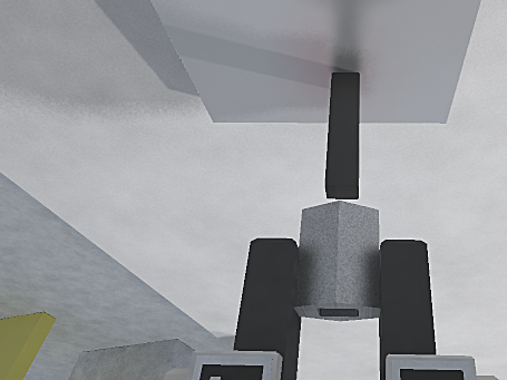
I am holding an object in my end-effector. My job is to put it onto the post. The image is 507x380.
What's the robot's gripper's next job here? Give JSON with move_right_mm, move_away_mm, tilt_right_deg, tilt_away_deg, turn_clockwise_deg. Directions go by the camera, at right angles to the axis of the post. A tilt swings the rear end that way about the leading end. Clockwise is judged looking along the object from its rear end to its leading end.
{"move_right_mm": 0.0, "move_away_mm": 0.0, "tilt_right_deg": 0, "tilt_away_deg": 0, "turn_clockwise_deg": 0}
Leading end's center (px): (341, 217)
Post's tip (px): (342, 192)
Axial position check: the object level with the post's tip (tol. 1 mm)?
No
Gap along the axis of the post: 7.4 mm
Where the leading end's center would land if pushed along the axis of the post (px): (342, 192)
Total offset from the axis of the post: 0.0 mm
